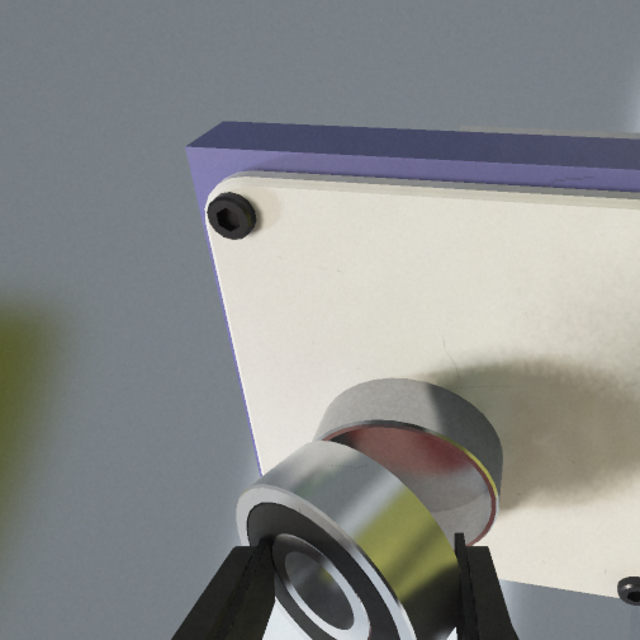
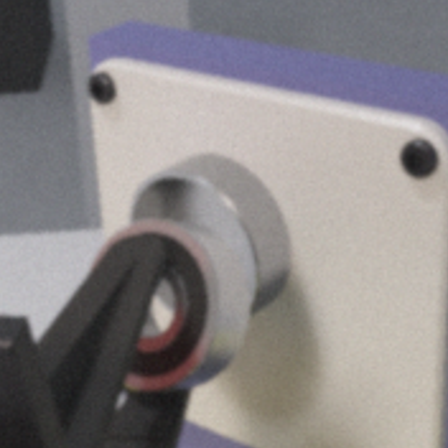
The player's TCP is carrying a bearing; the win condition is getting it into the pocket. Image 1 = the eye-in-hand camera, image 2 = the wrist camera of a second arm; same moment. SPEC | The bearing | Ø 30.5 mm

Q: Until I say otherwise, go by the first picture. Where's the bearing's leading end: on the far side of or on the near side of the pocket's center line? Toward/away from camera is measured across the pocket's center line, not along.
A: near side

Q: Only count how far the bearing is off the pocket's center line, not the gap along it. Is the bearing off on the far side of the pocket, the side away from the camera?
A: No

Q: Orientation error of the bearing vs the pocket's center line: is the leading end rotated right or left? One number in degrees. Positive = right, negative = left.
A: 26

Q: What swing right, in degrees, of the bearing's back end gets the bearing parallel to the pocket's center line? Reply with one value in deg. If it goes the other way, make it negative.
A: 26

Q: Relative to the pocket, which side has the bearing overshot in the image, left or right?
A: Left

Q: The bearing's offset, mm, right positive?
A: -2 mm
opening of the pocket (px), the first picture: (397, 496)
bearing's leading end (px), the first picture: (368, 539)
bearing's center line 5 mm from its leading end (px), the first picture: (343, 565)
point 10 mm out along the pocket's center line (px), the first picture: (384, 547)
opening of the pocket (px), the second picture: (189, 253)
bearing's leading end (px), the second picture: (178, 306)
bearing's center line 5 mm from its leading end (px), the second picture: (162, 305)
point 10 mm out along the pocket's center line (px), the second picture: (155, 272)
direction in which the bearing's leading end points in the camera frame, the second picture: [0.63, -0.02, 0.78]
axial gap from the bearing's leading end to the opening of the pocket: 18 mm
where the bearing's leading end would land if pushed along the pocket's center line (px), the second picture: (240, 270)
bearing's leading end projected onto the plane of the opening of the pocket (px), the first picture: (396, 442)

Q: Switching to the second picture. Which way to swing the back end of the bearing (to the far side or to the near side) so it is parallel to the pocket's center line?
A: far side

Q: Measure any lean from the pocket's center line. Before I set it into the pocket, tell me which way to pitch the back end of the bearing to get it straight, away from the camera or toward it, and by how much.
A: Away from the camera by 19°
